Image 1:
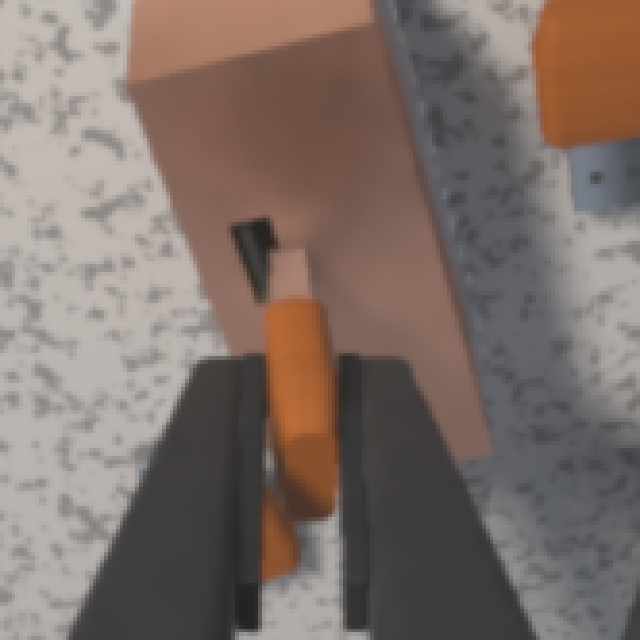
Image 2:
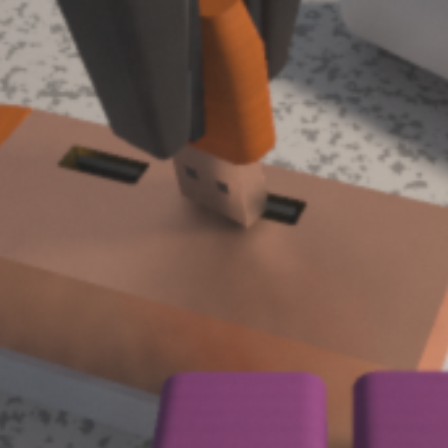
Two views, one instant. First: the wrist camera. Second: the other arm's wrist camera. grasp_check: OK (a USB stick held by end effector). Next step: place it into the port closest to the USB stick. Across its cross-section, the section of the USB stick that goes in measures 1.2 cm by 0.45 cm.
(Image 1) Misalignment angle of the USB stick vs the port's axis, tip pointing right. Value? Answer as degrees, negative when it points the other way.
-3
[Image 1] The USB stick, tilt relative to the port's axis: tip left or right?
Left
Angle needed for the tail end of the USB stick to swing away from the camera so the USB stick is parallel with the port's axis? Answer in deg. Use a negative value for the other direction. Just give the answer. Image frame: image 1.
-3
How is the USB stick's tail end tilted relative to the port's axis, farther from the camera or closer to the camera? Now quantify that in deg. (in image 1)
Farther, 3°
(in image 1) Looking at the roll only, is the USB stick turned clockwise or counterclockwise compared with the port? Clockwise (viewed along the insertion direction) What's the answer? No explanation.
Clockwise
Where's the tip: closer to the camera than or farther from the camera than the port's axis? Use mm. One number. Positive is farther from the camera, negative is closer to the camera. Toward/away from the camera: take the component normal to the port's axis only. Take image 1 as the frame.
3.8
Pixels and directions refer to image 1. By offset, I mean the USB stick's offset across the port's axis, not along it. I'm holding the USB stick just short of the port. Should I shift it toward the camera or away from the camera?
I should shift it toward the camera.
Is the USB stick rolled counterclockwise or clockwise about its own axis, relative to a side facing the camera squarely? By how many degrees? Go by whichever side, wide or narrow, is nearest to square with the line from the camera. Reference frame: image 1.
Clockwise, 6°
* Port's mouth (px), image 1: [263, 261]
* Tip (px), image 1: [285, 287]
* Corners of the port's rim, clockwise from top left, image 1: [227, 226], [269, 216], [297, 296], [257, 305]
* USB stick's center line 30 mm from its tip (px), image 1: [309, 466]
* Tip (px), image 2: [224, 201]
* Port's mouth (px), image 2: [258, 203]
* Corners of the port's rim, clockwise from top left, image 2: [223, 181], [308, 202], [294, 226], [208, 204]
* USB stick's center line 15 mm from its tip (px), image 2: [206, 112]
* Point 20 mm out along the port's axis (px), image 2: [248, 80]
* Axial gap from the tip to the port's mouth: 0.5 mm
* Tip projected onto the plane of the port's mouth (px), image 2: [224, 204]
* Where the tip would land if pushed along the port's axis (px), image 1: [285, 285]
